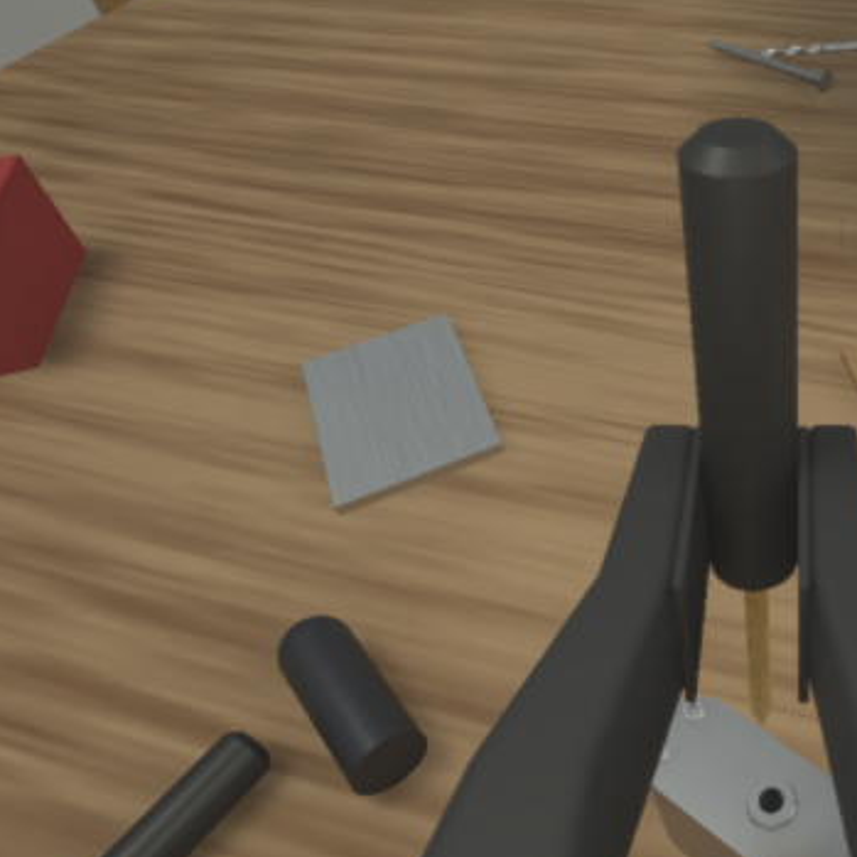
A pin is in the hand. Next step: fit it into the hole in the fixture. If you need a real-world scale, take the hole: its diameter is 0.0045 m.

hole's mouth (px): [771, 800]
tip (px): [761, 725]
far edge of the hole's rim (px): [769, 787]
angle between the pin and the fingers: 90°
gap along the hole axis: 2.23 cm
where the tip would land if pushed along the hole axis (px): [770, 784]
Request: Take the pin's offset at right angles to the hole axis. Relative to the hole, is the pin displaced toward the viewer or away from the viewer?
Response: Away from the viewer
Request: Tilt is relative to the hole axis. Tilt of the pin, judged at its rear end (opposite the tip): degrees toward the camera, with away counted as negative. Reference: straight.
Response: -7°
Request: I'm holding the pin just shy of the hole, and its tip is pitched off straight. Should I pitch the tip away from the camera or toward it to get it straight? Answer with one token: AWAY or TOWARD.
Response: AWAY
